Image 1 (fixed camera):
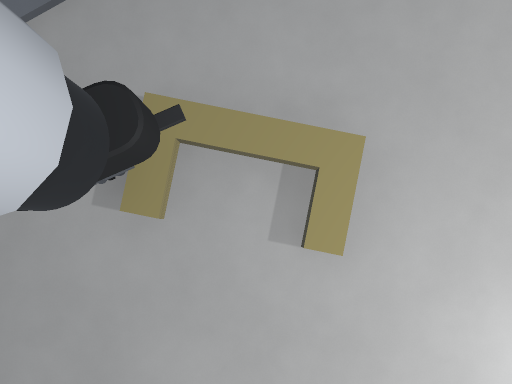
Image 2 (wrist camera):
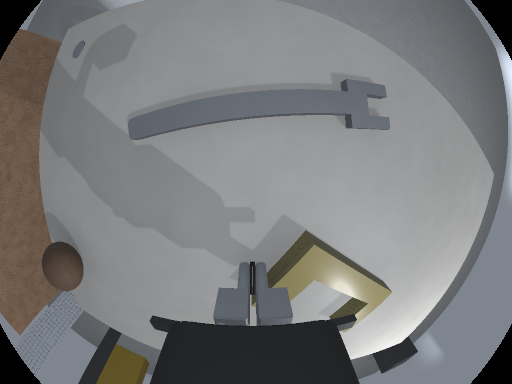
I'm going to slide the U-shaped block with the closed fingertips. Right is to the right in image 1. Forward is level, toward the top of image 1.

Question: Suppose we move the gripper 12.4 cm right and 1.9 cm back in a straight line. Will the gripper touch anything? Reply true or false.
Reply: true
